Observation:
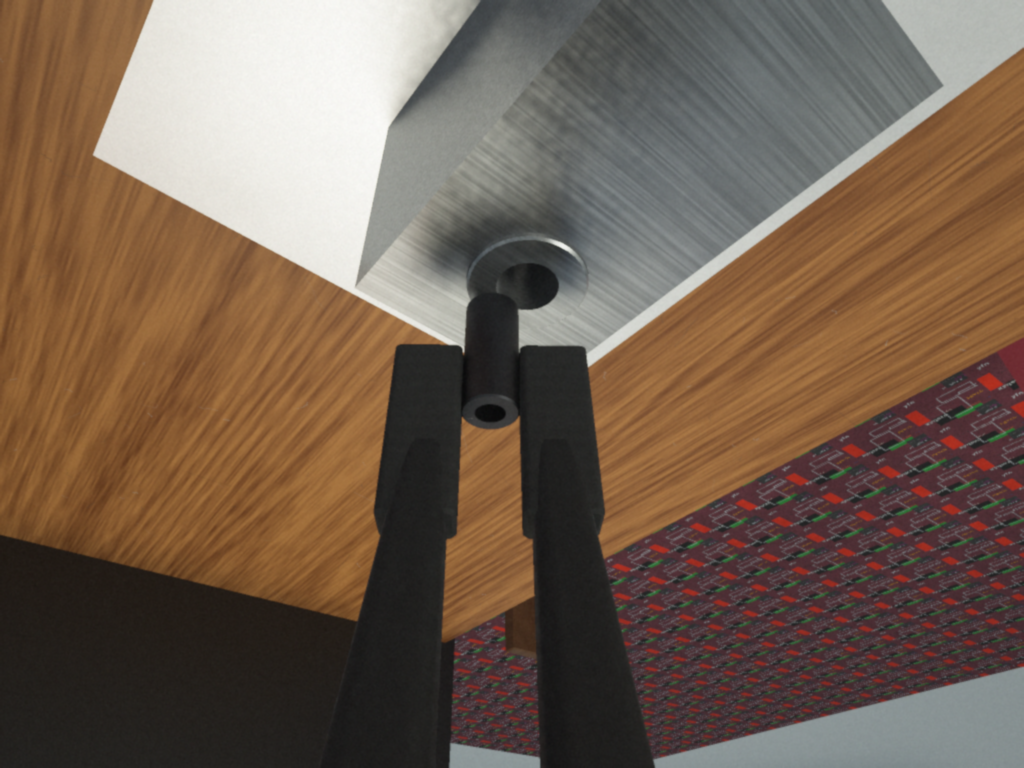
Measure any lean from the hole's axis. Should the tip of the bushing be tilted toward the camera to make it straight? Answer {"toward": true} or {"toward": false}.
{"toward": false}
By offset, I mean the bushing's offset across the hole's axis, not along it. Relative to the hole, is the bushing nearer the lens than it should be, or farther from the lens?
Farther
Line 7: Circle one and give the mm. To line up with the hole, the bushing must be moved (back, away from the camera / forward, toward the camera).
Forward, toward the camera, 2 mm
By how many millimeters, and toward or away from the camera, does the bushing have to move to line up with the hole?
2 mm toward the camera.
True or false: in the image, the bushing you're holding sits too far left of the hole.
True
